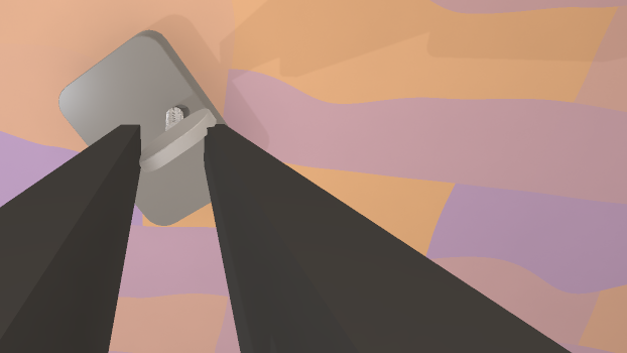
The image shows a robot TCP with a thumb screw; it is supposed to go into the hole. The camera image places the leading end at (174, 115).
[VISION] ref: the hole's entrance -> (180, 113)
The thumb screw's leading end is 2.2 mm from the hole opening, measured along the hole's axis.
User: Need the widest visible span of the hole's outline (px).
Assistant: 18 px
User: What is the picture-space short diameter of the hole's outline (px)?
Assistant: 17 px
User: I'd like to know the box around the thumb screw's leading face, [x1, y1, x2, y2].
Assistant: [166, 107, 183, 123]
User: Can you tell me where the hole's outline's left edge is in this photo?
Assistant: (171, 111)
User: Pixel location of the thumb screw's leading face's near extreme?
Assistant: (176, 107)
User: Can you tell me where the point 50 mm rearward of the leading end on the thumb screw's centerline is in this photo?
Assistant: (176, 145)
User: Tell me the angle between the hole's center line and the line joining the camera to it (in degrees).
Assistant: 18°
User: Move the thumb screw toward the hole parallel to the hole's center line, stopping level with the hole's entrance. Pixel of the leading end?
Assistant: (175, 113)
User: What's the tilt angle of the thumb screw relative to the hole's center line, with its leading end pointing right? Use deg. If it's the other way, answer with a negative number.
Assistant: -3
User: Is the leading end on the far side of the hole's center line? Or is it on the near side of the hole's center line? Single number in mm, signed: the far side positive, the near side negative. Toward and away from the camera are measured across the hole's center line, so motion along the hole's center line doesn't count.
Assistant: 0.7
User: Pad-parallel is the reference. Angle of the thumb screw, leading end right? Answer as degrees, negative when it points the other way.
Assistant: 0
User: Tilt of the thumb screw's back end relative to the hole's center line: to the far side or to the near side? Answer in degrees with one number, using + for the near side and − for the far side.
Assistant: 7
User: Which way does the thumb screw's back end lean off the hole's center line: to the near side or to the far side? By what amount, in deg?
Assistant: Near side, 7°
